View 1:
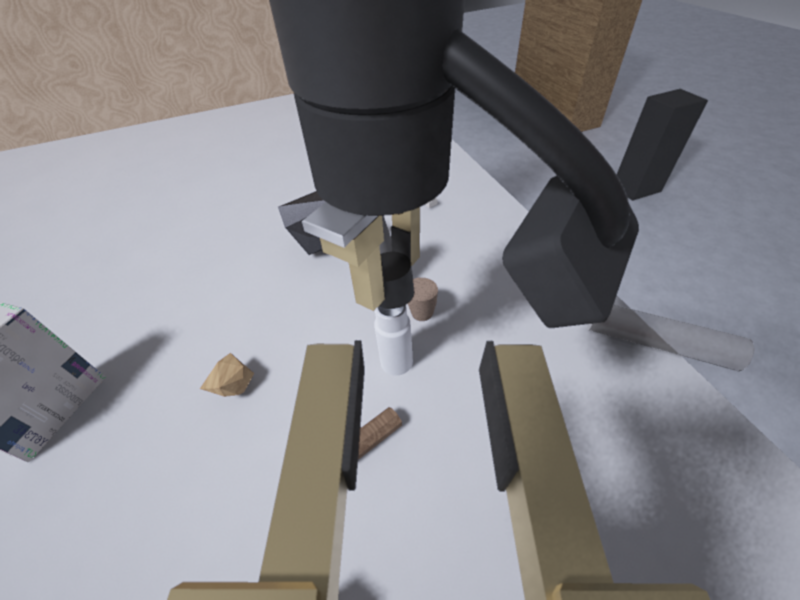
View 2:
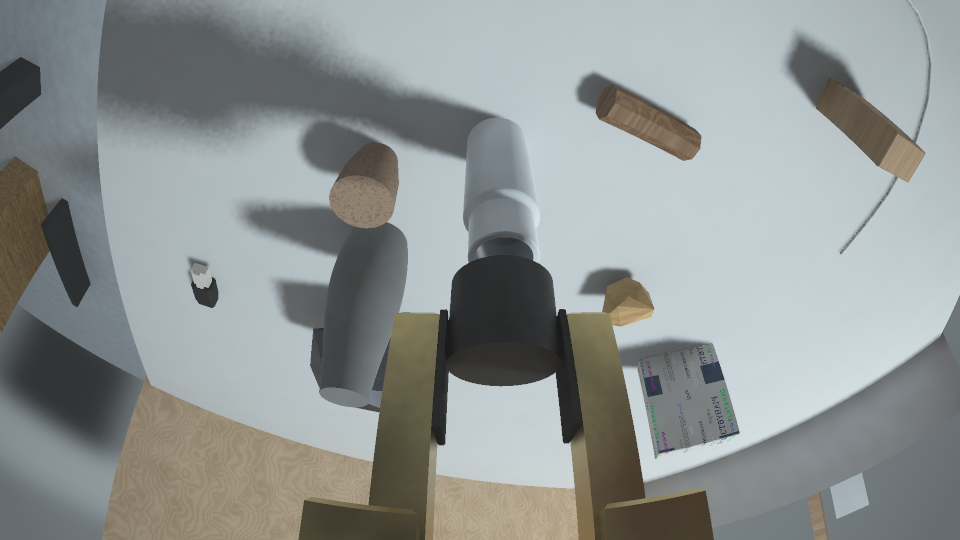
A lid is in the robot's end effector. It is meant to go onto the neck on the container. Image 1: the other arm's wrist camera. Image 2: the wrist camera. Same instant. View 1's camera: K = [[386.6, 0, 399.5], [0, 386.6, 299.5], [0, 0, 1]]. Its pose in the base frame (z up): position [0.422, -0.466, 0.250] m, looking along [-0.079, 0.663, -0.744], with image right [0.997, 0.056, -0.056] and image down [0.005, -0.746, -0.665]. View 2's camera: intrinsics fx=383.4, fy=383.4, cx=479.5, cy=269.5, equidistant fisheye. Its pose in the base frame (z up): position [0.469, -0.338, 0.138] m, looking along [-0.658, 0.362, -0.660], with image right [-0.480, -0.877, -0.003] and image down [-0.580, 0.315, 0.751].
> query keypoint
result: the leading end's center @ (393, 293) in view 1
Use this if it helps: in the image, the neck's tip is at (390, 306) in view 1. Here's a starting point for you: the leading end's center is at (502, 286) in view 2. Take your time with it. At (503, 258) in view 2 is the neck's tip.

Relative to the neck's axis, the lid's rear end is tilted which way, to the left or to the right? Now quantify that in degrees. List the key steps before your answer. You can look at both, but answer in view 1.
Leading end at (393, 293)
20 mm back along its center line: (389, 269)
If it were straight, that would be at (391, 270)
The difference has a component of 1.8 px to the left
At about 1.74 px/mm, that's 1.8 / 1.74 = 1.0 mm
Its rear end leans asin(1.0 / 20) = 3° that way, so its leading end points to the right
Answer: Left, 3°
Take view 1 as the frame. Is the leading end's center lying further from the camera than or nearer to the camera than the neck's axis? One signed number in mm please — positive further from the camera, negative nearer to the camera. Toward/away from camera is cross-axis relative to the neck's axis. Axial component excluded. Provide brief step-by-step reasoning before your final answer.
View 1: leading end at (393, 293), neck at (390, 306)
View 2: leading end at (502, 286), neck at (503, 258)
Let g be the gap along the axis, d the offset away from view 1's camera, and s the offset to the right in view 1
s ≈ 2.7 mm
In view 1 it looks 7.3 mm out along the axis: 0.66 g + 0.75 d - 0.01 s = 7.3
In view 2 it looks -0.7 mm across the axis (right is positive): -0.84 d - 0.54 s = -0.7
Solving: g = 12.1 mm, d = -0.9 mm
Answer: -0.9
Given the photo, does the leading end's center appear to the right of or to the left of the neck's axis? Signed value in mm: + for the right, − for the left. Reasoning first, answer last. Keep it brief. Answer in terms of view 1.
Leading end at (393, 293), neck at (390, 306)
Gap along the axis ≈ 12.2 mm
Pushed straight on, it lands at (394, 306)
Its miss has a component of 4.2 px to the right
Scale that way ≈ 1.58 px/mm
Offset = 4.2 / 1.58 = 2.7 mm
Answer: 2.7
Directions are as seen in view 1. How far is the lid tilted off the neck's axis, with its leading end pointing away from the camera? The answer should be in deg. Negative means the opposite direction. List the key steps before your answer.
Leading end at (393, 293)
20 mm back along its center line: (389, 269)
If it were straight, that would be at (391, 270)
The difference has a component of 1.4 px further from the camera
At about 1.2 px/mm, that's 1.4 / 1.2 = 1.2 mm
Its rear end leans asin(1.2 / 20) = 3° that way, so its leading end points nearer to the camera
Answer: -3
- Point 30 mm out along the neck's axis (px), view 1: (386, 272)
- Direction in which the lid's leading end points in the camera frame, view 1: [0.11, 0.70, 0.70]
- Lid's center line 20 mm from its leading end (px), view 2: (503, 357)
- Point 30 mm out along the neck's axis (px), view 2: (508, 352)
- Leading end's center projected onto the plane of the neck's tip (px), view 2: (500, 252)
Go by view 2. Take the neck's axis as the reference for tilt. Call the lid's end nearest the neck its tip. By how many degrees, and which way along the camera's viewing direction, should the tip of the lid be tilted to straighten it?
4° away from the camera
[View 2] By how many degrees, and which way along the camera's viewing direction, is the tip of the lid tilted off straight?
4° toward the camera
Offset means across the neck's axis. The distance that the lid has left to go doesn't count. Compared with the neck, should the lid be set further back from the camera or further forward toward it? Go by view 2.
Further back
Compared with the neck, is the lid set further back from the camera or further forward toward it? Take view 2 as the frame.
Further forward
